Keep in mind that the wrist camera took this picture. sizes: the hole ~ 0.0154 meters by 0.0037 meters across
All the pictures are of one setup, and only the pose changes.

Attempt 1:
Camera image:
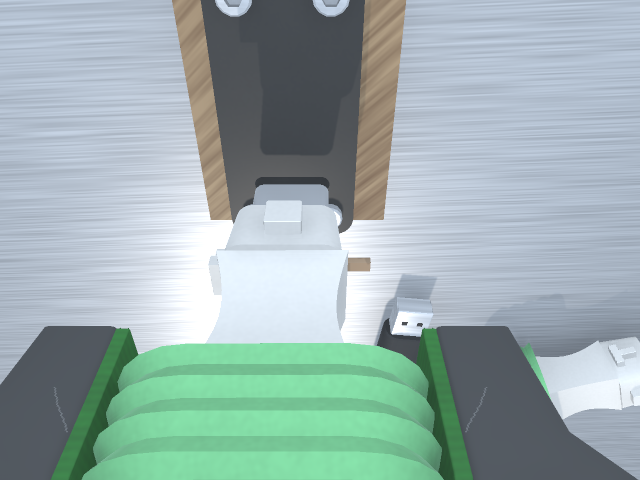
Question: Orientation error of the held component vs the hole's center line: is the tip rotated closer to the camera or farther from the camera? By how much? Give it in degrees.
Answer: Farther, 1.5°
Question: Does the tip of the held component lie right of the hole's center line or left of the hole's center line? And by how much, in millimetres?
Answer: 0.0 mm

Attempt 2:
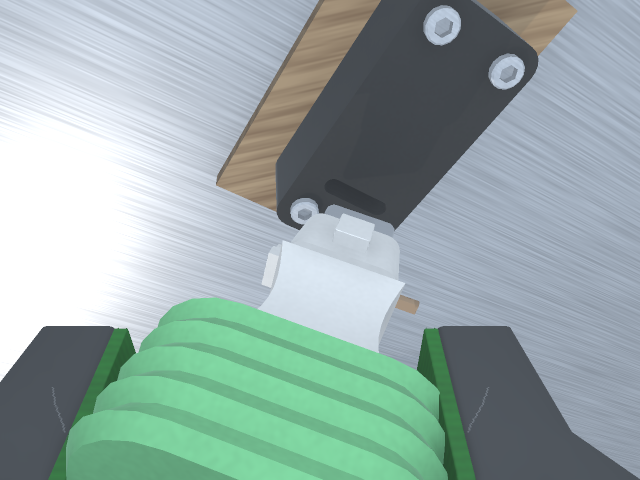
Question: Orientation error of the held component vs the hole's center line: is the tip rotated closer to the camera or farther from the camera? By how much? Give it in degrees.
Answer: Farther, 14.7°
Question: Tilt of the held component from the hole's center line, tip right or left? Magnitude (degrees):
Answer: Right, 15.4°
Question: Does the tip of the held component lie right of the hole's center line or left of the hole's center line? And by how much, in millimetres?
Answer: Left, 0.1 mm

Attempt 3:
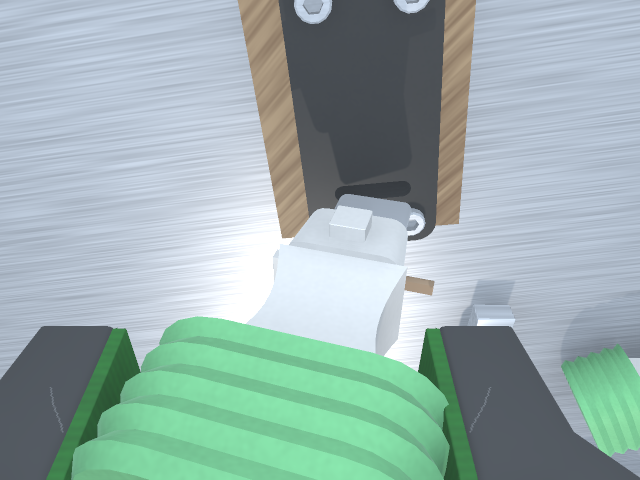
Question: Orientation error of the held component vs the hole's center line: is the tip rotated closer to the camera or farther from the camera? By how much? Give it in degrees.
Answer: Farther, 4.8°
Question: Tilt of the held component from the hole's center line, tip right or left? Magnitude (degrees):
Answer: Right, 16.0°
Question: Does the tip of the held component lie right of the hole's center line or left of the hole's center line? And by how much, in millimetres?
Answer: Right, 0.2 mm

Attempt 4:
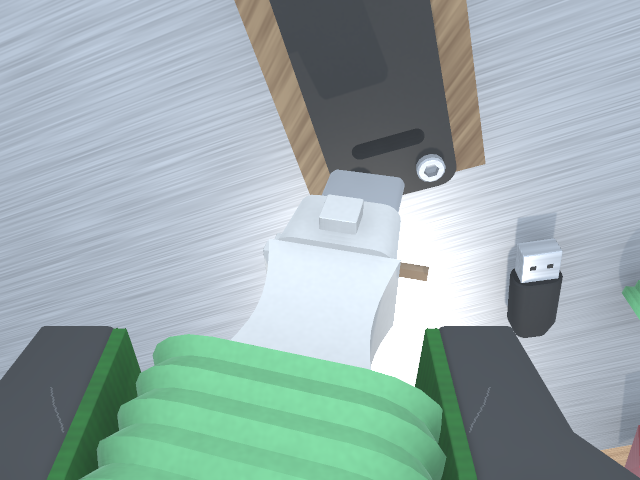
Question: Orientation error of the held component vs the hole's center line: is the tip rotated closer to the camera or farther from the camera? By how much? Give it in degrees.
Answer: Closer, 0.7°
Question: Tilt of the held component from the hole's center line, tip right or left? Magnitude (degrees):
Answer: Right, 15.9°
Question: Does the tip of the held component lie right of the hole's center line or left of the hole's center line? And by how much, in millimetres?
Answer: Left, 5.2 mm

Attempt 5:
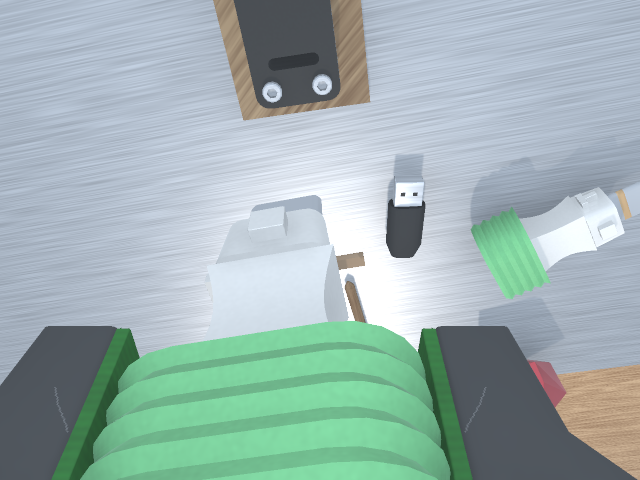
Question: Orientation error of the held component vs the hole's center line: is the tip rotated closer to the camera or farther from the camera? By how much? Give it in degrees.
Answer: Farther, 2.8°
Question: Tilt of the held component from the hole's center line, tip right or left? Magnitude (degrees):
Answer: Left, 0.7°
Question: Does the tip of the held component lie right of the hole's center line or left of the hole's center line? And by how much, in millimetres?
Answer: Right, 1.9 mm

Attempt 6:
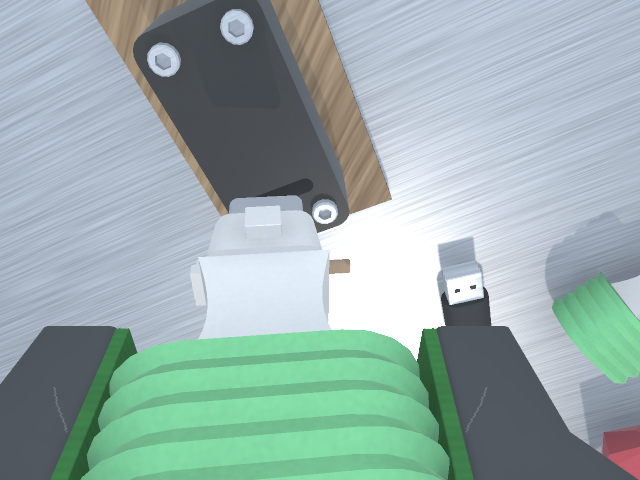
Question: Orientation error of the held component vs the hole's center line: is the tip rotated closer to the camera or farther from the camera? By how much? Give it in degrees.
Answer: Farther, 1.6°
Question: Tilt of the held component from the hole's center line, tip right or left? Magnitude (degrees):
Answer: Left, 3.0°
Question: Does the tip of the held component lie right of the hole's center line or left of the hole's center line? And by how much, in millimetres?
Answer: Left, 3.2 mm

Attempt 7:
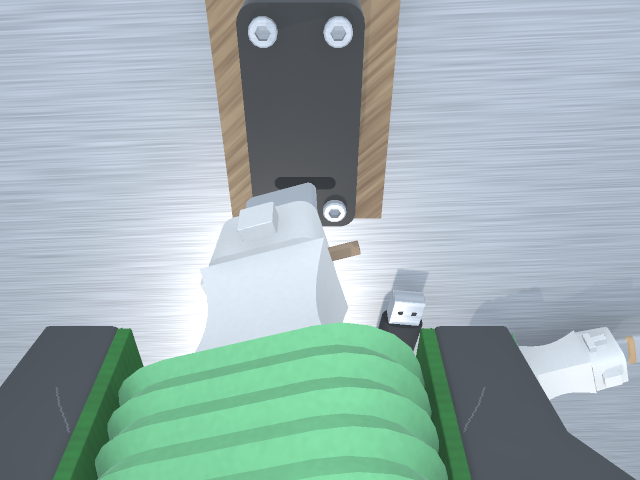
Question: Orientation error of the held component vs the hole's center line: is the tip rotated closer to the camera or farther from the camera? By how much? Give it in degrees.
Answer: Farther, 0.4°
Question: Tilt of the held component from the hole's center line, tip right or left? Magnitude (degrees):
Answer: Left, 2.2°
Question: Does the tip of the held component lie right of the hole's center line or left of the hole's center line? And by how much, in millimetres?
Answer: Left, 5.1 mm

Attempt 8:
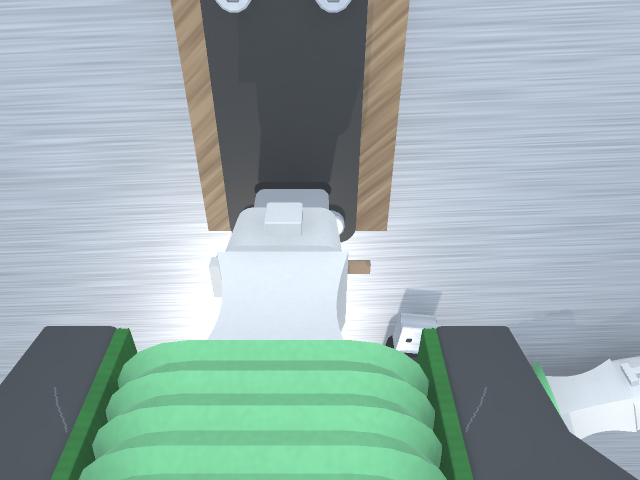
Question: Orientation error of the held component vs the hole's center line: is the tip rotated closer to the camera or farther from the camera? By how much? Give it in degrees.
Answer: 0.0°
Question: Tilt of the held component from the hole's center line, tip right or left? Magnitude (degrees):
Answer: 0.0°
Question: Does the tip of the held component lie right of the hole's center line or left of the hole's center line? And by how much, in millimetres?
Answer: 0.0 mm
